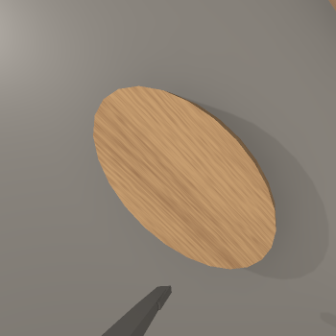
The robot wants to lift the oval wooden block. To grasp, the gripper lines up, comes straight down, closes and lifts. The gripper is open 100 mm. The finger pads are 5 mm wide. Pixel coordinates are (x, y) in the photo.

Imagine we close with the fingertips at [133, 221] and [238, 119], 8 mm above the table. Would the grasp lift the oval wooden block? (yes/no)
yes
